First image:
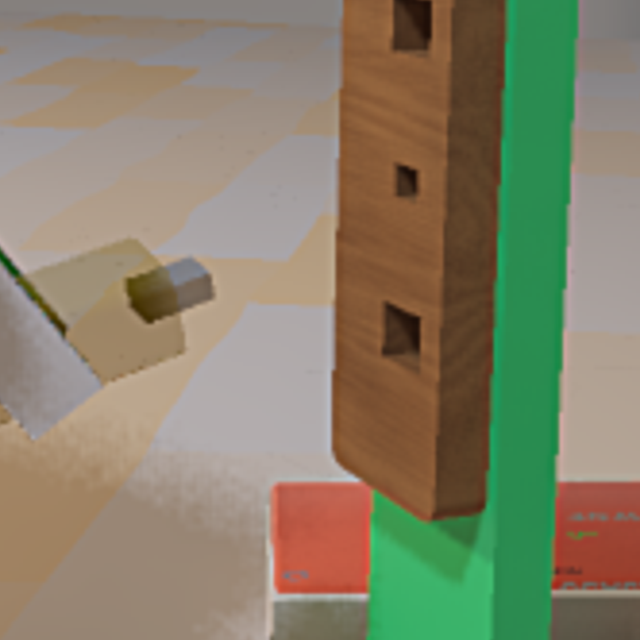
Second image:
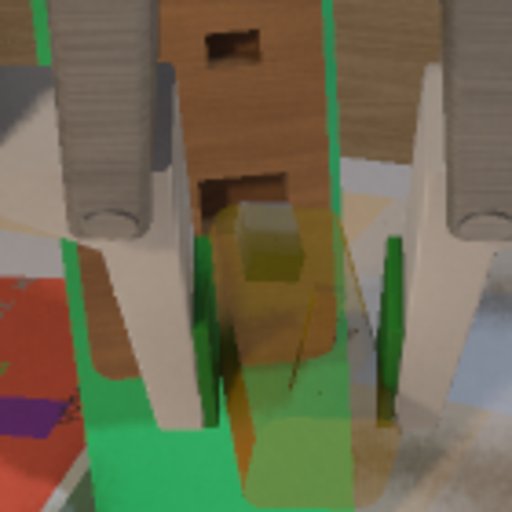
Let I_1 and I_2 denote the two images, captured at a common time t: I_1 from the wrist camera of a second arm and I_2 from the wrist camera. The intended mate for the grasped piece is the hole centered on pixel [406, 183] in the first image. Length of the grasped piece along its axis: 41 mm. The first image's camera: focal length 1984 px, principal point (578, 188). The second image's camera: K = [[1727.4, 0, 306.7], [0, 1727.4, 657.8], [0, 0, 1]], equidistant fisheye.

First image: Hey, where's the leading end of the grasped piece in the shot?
(203, 276)
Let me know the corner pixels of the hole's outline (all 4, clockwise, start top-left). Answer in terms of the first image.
(396, 162), (418, 170), (417, 204), (394, 196)
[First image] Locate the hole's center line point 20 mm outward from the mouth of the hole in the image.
(275, 189)
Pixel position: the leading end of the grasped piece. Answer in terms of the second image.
(262, 215)
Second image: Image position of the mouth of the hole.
(233, 49)
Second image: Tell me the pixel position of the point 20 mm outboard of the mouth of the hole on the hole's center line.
(248, 97)
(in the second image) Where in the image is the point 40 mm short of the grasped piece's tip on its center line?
(319, 457)
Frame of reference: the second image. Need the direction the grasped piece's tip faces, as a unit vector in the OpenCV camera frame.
[-0.16, -0.79, 0.58]
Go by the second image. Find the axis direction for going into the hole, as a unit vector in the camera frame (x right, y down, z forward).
[-0.13, -0.60, 0.79]
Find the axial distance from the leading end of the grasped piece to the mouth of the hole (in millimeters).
30.1 mm
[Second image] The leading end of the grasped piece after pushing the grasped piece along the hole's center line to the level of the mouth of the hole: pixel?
(238, 130)
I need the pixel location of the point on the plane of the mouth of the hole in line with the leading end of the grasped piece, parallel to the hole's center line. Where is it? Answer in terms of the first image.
(403, 263)
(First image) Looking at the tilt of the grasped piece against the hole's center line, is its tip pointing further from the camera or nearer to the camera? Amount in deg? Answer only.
Nearer, 2°
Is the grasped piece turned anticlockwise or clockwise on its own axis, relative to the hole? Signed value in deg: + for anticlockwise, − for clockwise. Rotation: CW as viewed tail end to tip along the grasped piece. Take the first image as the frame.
-11
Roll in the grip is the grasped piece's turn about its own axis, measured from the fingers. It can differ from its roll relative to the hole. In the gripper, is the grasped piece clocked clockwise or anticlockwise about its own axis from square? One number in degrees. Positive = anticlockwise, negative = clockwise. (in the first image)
-10
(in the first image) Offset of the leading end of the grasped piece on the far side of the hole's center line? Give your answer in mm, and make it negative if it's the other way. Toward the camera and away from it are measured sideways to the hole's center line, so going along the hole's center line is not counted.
2.3
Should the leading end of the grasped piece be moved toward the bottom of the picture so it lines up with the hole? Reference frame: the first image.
No
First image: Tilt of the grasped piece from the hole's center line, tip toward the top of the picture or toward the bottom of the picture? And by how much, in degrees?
Up, 16°
